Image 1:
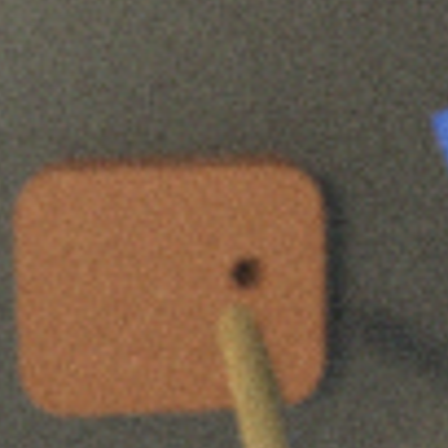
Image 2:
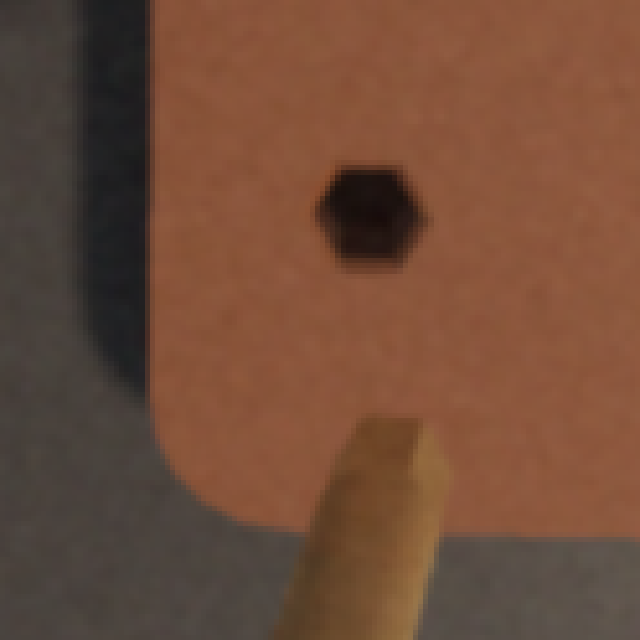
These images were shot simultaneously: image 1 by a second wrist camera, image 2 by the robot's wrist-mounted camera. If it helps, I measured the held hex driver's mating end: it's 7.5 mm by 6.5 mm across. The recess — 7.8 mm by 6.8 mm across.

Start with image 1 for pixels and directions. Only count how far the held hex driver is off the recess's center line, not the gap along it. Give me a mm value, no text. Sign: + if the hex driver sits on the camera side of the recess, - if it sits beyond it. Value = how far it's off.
4.3
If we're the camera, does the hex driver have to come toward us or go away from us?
away from us
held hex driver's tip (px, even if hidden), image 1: (237, 320)
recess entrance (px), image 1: (249, 275)
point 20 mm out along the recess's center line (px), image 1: (247, 309)
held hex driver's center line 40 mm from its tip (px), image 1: (264, 415)
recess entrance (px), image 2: (366, 217)
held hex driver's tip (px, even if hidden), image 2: (393, 465)
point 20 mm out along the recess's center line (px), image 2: (369, 309)
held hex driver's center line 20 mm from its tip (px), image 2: (356, 591)
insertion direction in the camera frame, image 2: [0.04, -0.16, 0.99]
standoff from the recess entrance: 0.0366 m
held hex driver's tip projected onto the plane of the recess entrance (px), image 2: (384, 277)
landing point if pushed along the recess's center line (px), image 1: (242, 255)
